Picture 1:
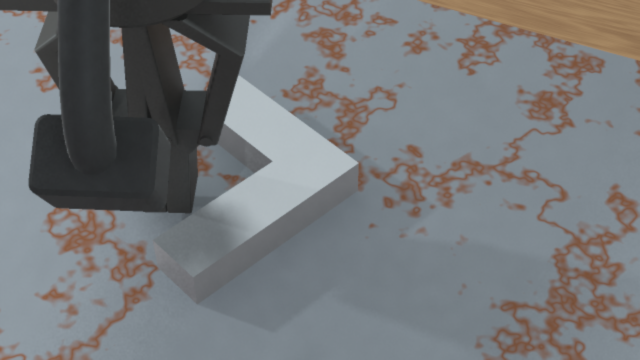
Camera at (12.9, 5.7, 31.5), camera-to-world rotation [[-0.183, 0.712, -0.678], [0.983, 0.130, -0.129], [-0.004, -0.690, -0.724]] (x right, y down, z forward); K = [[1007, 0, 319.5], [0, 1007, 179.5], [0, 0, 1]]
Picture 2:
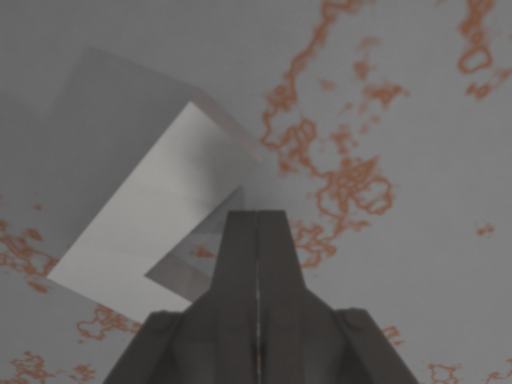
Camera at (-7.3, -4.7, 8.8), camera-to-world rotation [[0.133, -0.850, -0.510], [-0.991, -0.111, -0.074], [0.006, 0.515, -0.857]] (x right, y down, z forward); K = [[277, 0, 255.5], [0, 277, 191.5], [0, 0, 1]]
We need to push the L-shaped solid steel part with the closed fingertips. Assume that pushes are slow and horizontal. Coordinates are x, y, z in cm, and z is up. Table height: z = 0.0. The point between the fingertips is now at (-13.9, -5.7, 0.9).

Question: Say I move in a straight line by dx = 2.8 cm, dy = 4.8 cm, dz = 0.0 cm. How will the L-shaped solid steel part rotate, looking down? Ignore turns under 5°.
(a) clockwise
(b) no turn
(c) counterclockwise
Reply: c

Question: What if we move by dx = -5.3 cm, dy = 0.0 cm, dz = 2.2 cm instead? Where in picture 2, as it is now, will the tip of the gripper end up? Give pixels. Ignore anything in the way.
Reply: (239, 372)

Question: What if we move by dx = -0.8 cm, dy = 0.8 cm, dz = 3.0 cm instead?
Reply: (227, 321)

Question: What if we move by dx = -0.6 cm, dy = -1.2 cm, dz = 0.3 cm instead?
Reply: (287, 257)
